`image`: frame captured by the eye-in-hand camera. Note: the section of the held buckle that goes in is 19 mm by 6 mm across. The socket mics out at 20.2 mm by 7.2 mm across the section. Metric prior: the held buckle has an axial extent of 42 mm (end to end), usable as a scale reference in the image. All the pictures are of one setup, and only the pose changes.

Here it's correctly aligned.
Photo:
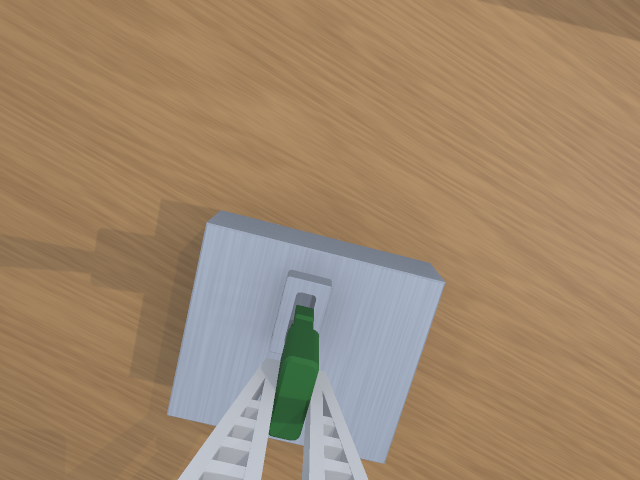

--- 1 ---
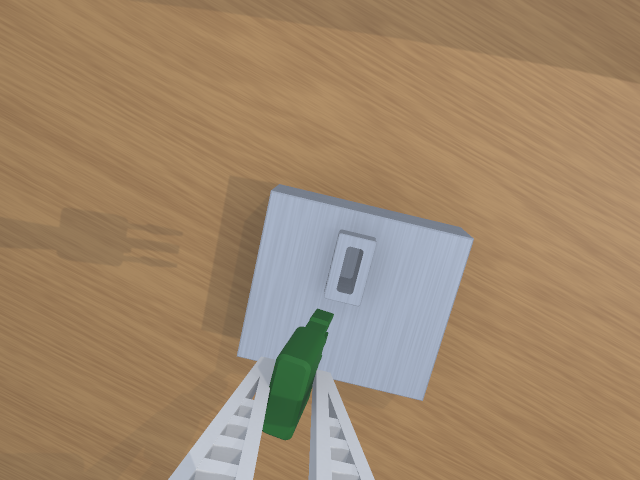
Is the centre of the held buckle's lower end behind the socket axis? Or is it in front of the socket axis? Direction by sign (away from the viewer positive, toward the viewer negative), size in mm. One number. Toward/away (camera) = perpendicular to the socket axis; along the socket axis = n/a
10

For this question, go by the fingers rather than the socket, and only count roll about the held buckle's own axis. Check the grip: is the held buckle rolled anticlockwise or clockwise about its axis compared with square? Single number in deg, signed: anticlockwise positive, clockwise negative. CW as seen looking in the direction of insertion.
0

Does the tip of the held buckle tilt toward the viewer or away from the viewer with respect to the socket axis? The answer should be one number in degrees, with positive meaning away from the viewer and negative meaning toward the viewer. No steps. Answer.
1

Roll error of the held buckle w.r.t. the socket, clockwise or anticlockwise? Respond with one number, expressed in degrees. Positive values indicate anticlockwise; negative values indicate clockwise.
-2

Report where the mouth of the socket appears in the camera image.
[349, 270]

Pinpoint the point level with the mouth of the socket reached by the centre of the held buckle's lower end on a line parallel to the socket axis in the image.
[325, 291]

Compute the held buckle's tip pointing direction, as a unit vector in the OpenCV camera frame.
[0.21, -0.20, 0.96]

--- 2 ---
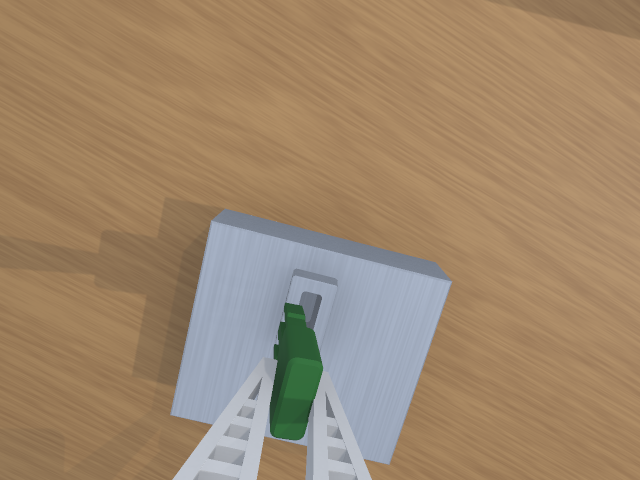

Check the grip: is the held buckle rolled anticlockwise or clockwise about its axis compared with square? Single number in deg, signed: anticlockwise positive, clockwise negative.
0

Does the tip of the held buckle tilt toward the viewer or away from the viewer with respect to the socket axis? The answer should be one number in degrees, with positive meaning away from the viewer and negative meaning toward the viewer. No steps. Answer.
-1

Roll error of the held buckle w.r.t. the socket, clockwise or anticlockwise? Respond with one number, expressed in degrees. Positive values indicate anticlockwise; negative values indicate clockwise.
0

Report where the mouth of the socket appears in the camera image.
[305, 319]

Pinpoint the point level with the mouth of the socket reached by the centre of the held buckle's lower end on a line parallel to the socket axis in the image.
[289, 319]

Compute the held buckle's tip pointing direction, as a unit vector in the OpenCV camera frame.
[-0.12, -0.26, 0.96]

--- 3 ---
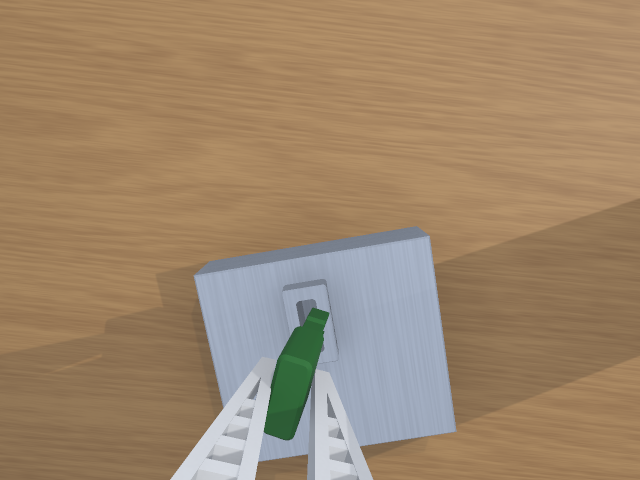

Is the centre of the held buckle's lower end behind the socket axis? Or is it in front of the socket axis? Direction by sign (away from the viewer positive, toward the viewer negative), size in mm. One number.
-2

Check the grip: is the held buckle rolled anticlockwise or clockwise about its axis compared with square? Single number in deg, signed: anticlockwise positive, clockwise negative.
0

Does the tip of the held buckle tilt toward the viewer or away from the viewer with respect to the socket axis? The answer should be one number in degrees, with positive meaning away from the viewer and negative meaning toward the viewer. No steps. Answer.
-3

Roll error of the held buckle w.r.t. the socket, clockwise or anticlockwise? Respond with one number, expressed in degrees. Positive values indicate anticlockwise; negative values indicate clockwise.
-24

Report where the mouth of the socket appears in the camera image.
[310, 326]

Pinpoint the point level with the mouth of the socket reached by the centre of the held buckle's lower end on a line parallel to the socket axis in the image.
[315, 321]

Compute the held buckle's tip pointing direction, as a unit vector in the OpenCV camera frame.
[0.16, -0.20, 0.97]

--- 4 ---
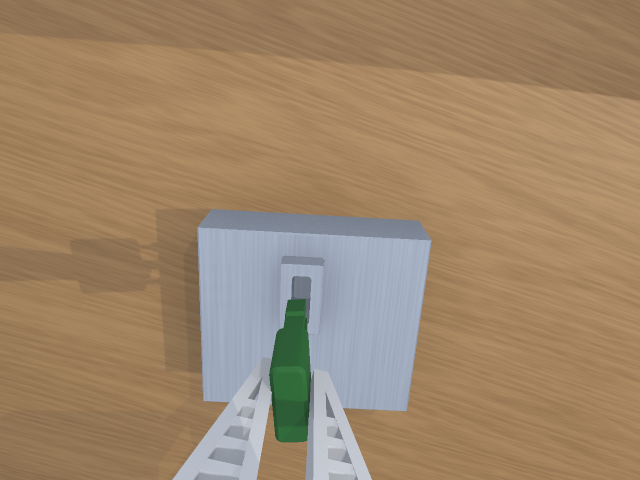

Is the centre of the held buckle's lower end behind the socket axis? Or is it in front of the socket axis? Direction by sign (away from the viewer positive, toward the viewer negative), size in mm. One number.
-3

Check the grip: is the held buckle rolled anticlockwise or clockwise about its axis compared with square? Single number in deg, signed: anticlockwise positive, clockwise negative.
17

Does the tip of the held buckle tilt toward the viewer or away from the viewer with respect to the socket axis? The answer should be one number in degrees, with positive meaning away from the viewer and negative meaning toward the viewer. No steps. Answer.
0

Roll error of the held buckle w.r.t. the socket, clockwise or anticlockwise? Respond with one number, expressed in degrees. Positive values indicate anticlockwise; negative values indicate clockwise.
6

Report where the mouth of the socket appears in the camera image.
[300, 300]

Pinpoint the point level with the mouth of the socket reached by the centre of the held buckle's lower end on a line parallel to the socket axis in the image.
[301, 293]

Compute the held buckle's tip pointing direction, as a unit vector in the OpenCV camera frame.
[0.01, -0.34, 0.94]

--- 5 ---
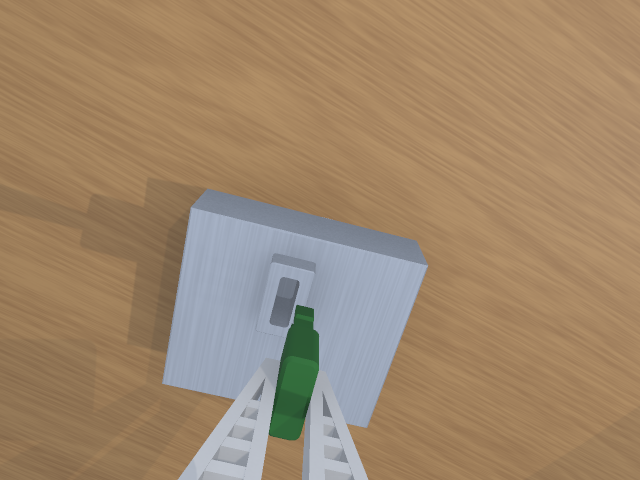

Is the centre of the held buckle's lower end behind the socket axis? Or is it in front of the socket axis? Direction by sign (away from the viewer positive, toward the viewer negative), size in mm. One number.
1

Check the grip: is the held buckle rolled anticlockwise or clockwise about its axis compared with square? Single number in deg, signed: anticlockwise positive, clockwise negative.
0

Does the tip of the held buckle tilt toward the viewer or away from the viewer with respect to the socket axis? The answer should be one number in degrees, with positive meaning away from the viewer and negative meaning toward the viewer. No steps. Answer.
8

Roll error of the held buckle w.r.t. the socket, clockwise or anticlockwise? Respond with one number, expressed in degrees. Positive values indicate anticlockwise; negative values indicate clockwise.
0

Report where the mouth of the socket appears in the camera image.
[284, 302]

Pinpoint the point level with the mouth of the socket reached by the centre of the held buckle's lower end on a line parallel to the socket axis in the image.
[301, 307]

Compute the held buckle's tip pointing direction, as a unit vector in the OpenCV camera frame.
[0.00, -0.23, 0.97]
